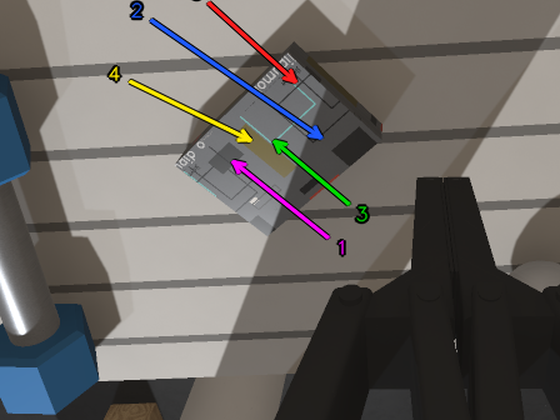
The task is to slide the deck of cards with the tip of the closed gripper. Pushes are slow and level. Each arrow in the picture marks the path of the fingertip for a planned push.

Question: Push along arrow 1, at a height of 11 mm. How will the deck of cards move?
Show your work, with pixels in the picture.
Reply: The push goes from [327, 237] to [233, 162].
In the picture, it goes mostly left.
The center of mass is at [279, 144].
The push's line passes below the center of mass.
Pushing left, below the center of mass, turns it clockwise.
Answer: It slides, and turns clockwise by about 45° (seen from above).
